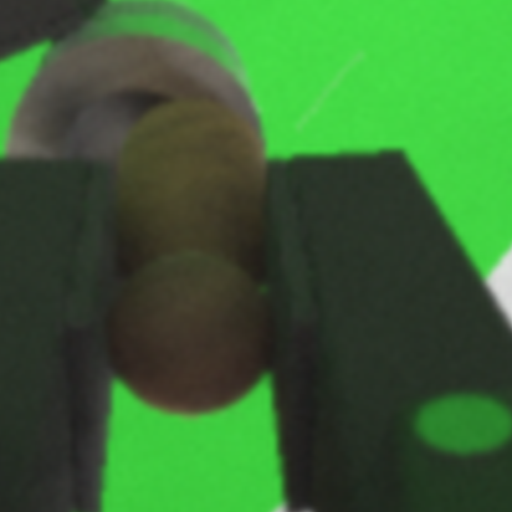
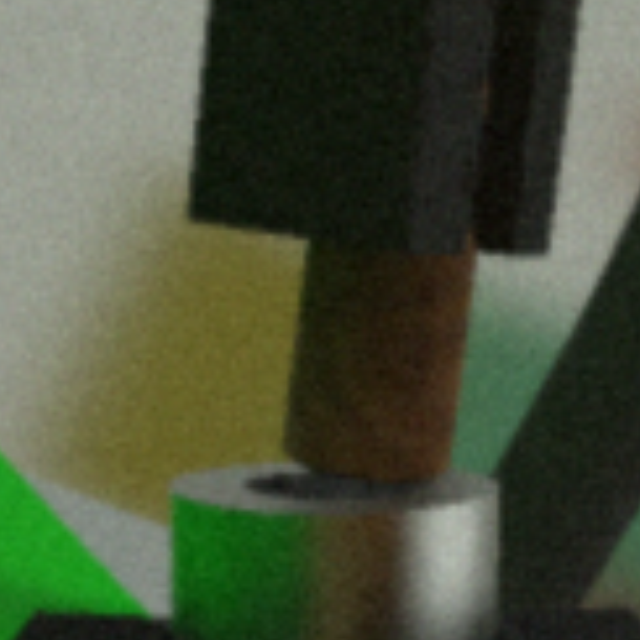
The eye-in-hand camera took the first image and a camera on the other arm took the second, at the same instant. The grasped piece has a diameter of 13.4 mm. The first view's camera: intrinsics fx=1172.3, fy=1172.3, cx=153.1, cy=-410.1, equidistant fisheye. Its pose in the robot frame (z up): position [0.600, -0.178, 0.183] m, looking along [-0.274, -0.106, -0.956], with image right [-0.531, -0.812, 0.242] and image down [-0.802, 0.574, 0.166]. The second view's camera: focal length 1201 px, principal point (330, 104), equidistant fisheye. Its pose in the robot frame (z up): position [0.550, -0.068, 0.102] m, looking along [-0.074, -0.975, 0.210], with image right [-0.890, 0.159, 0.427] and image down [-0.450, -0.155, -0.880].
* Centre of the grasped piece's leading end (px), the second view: (364, 462)
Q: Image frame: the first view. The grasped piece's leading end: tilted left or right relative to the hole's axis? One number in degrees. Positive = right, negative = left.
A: 1.3
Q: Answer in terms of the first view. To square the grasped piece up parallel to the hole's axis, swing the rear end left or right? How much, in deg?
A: 1.3 degrees right
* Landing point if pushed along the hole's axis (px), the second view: (364, 475)
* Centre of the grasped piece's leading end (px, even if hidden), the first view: (192, 161)
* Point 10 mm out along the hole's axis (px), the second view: (333, 354)
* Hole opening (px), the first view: (135, 157)
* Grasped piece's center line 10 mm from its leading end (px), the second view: (380, 340)
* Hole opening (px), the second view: (333, 484)
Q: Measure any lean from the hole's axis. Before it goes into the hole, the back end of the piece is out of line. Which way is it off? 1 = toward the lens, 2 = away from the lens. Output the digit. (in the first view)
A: 2
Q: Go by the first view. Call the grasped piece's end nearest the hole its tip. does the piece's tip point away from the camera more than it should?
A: no
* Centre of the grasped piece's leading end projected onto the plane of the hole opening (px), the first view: (191, 158)
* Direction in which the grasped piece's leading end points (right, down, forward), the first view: [0.03, 0.05, 1.00]
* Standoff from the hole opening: 1.0 mm
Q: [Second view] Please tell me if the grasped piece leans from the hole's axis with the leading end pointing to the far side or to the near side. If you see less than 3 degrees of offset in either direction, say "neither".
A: Far side
